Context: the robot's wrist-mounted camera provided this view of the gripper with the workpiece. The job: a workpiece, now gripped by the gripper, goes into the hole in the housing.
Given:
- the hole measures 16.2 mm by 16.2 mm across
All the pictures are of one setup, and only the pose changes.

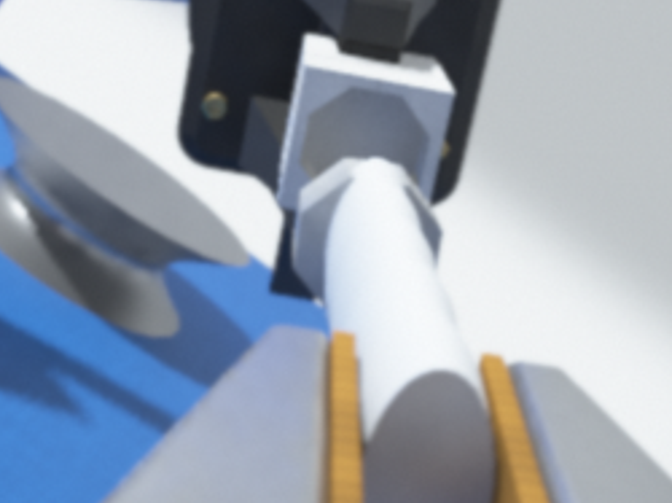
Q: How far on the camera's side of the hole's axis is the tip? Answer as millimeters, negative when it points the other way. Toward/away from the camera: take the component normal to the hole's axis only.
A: -4.0
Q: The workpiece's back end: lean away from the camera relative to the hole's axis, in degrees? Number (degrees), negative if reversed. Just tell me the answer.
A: -2
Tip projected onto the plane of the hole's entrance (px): [356, 181]

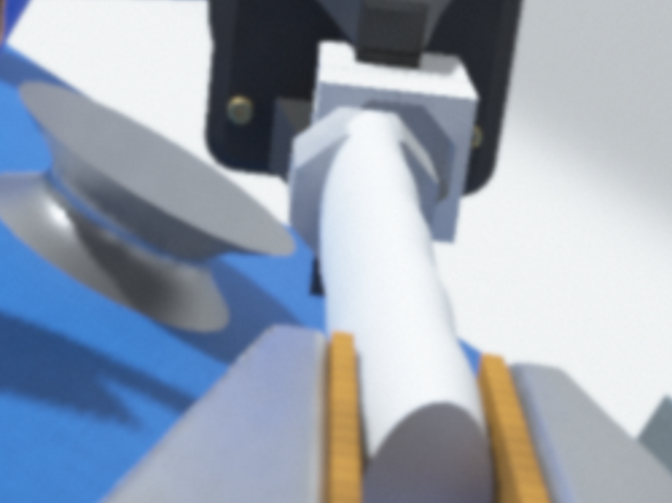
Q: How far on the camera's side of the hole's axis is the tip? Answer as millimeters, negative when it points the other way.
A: 3.4
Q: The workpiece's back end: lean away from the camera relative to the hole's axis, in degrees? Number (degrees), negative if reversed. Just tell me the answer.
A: 4
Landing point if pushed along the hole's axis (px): [354, 141]

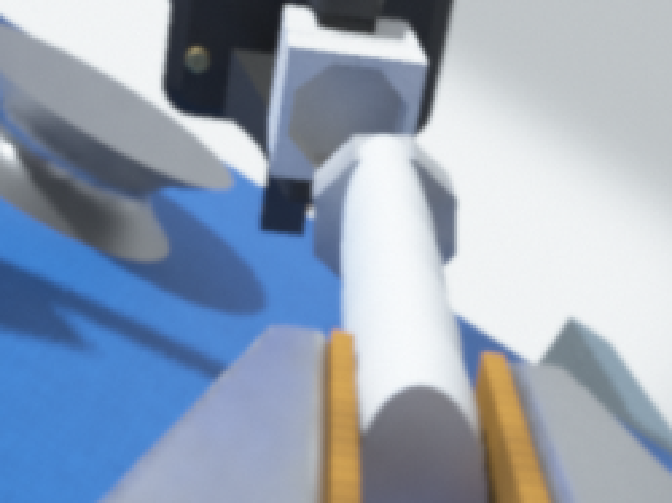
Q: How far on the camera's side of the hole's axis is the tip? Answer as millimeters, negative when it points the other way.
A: 0.4
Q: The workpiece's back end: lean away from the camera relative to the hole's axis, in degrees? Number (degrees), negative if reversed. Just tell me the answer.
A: -4
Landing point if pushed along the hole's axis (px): [359, 114]

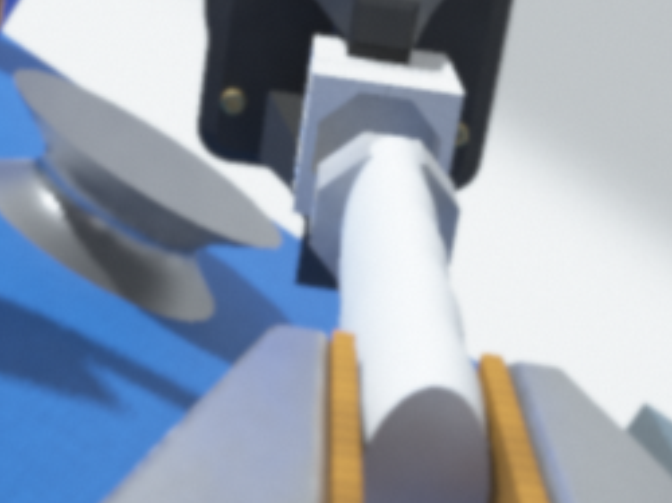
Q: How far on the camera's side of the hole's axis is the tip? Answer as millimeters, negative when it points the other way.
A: 0.0
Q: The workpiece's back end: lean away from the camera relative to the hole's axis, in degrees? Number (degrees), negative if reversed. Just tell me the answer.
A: 0
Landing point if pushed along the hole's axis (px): [375, 154]

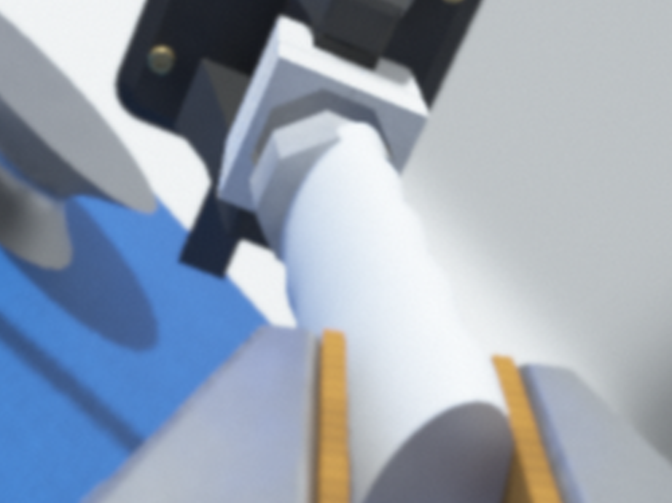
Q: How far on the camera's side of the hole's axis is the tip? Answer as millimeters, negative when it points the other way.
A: -0.2
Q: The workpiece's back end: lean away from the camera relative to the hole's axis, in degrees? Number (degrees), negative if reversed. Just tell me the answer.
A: 3
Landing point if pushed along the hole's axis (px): [320, 159]

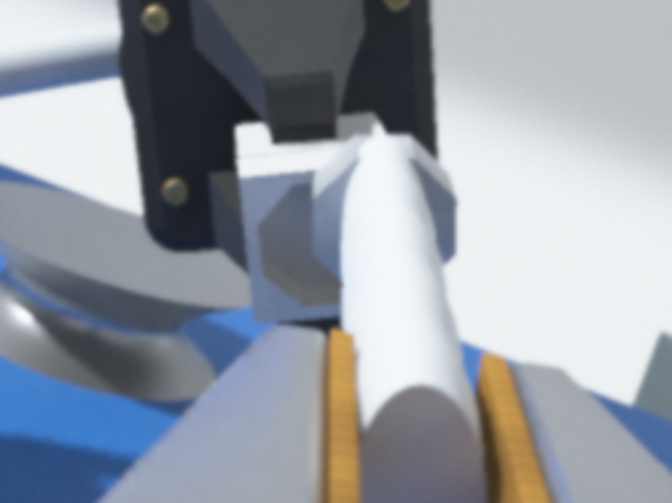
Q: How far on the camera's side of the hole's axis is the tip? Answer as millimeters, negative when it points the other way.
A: 5.9
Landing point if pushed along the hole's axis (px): [374, 180]

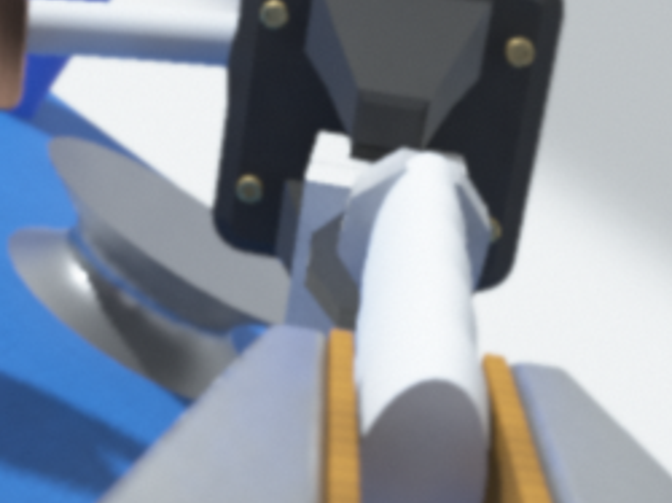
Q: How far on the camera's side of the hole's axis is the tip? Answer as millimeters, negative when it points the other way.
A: 7.1
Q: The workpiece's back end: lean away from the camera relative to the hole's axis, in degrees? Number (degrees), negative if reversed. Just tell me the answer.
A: 0
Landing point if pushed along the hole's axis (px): [413, 215]

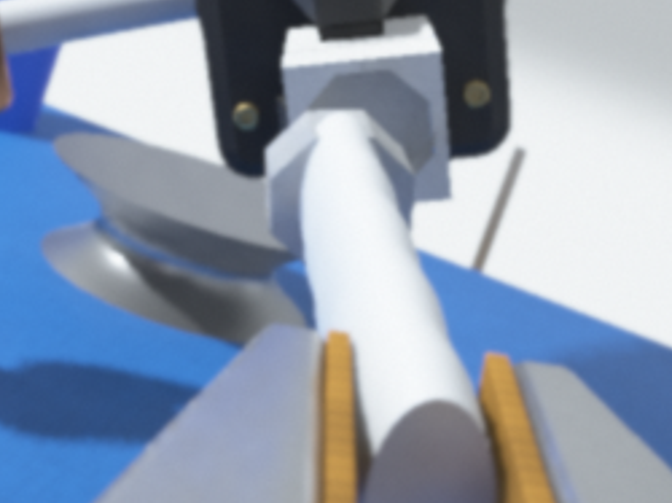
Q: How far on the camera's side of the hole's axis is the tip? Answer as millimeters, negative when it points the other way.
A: -0.8
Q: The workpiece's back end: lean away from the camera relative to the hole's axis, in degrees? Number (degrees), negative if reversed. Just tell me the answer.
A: 4
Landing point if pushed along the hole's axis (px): [332, 142]
